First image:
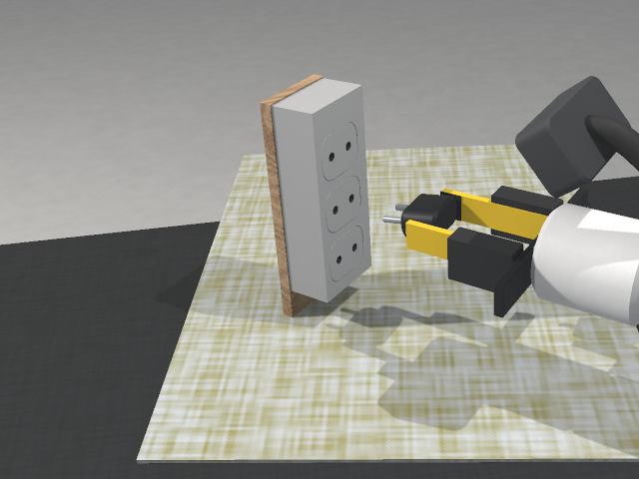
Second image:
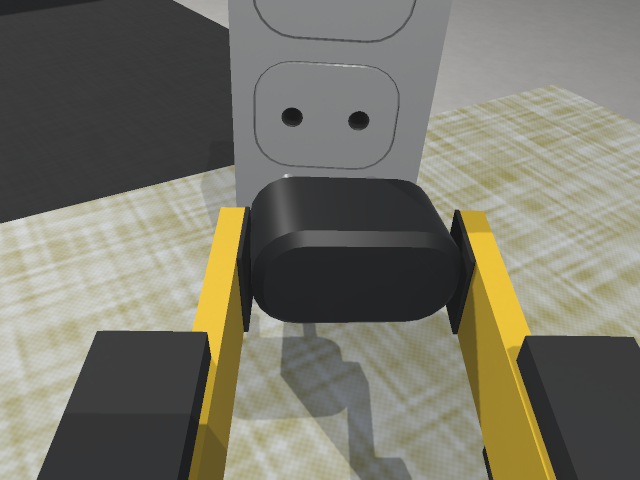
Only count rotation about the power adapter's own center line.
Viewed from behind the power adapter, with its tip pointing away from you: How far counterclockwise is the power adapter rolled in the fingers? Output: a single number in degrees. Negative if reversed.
-4
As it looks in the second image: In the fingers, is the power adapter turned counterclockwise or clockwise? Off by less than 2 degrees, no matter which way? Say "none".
clockwise
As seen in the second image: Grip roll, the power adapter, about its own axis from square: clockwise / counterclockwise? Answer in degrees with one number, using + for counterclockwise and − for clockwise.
-4
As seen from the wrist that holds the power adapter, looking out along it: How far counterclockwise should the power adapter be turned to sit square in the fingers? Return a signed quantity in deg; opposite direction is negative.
4
